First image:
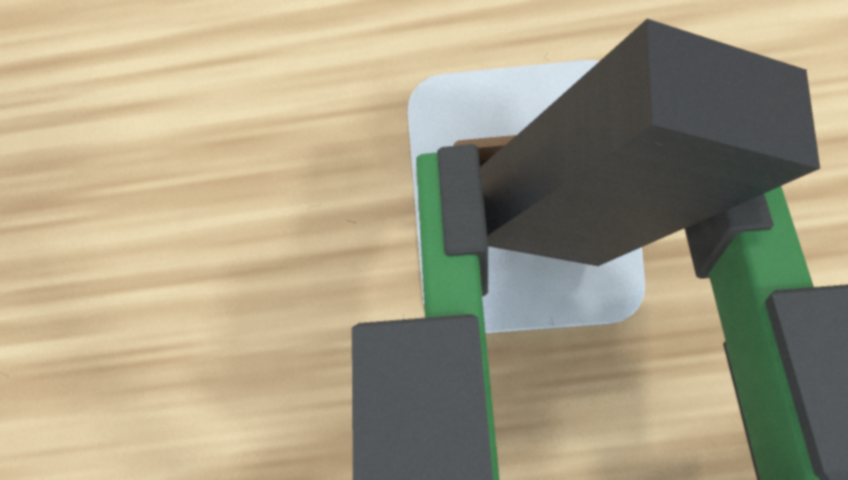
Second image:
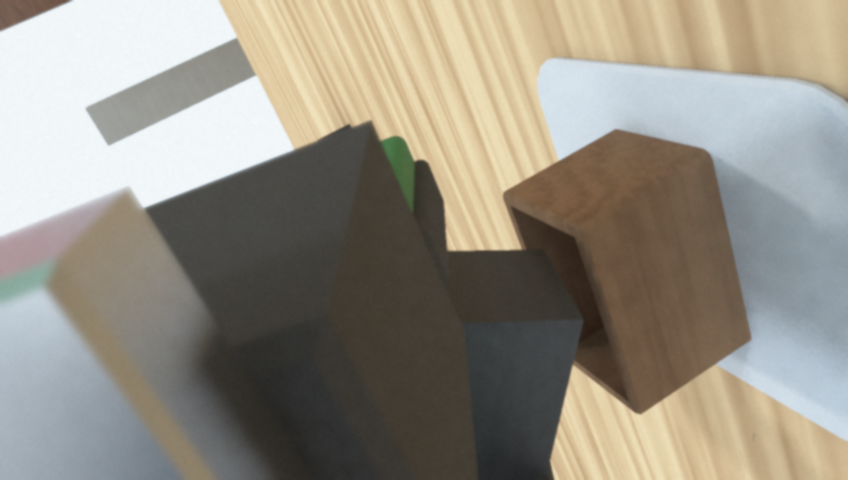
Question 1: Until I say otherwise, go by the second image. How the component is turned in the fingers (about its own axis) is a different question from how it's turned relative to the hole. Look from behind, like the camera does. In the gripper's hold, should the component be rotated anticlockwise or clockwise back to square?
It should be rotated anticlockwise by 8 degrees.

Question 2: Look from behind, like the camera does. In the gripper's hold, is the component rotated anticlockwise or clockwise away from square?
It's rotated clockwise by 8 degrees.

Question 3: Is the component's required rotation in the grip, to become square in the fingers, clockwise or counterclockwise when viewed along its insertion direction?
Counterclockwise

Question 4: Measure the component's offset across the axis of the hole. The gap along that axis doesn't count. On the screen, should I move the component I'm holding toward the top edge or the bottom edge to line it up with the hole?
top

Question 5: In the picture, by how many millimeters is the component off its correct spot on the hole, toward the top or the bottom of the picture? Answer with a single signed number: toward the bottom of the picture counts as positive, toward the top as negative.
+5.8 mm

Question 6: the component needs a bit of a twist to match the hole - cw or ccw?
ccw

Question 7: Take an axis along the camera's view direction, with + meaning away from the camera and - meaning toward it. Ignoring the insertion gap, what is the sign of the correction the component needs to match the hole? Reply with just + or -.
+

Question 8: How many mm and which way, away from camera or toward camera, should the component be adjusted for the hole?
6.4 mm away from the camera.

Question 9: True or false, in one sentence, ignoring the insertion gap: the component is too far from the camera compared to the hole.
False, it is not too far from the camera.

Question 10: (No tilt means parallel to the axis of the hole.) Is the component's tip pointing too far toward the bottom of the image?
Yes
